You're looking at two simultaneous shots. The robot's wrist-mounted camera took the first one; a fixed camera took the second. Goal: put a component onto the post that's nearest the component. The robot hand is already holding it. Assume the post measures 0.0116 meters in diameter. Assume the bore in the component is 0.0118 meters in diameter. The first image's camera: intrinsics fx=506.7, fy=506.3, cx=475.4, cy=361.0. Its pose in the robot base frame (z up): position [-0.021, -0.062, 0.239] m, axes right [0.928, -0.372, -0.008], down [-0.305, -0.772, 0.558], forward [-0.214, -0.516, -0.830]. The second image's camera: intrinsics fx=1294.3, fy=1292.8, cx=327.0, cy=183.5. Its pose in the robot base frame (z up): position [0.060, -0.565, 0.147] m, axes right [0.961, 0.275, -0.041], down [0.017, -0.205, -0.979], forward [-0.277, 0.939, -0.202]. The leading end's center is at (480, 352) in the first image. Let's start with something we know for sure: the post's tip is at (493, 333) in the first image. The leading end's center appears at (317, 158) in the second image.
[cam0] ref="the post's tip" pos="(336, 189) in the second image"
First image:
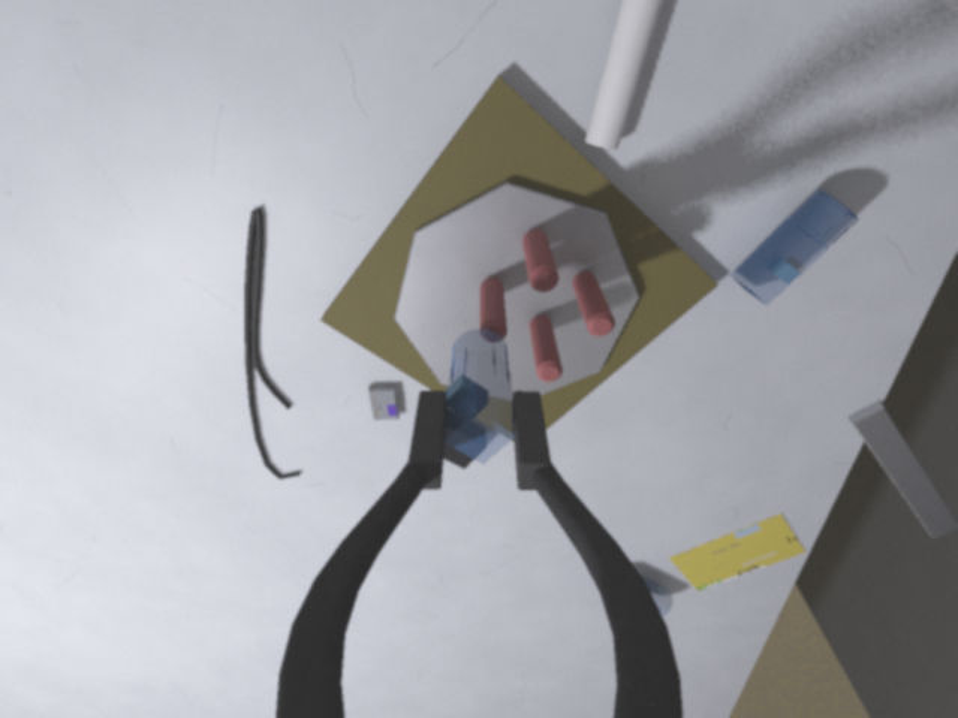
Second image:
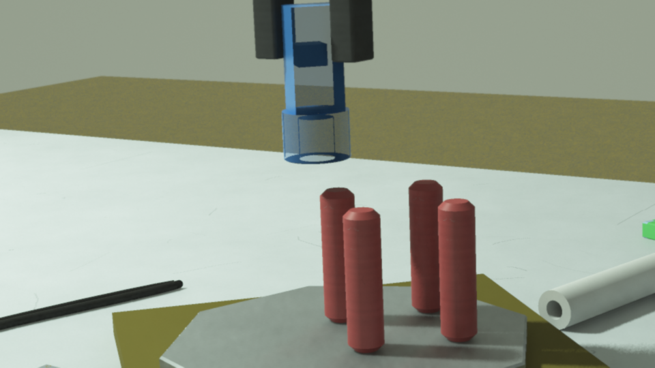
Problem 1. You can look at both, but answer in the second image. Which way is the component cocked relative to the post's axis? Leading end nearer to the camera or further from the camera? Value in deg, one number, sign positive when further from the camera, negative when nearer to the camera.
0.0
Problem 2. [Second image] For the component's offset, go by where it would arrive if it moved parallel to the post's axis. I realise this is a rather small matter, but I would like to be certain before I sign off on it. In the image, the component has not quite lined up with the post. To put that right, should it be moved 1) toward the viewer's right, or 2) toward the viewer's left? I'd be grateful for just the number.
1
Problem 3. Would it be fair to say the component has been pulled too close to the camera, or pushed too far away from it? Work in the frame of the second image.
pushed
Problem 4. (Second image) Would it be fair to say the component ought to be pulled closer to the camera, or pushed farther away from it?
pulled
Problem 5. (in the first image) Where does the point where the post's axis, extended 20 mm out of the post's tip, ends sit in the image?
(494, 360)
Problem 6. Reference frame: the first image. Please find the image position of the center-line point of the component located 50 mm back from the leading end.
(479, 438)
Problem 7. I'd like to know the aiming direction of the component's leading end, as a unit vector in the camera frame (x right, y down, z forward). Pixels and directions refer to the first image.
[0.01, -0.56, 0.83]
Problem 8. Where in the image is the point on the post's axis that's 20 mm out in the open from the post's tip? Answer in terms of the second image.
(334, 129)
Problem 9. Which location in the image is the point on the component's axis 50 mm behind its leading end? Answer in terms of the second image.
(310, 5)
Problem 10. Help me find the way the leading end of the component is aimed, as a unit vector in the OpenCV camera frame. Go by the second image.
[0.04, 0.98, 0.20]
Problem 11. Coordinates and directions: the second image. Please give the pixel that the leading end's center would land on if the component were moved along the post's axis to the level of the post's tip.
(318, 189)
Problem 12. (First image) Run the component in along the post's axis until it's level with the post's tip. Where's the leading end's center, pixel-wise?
(480, 338)
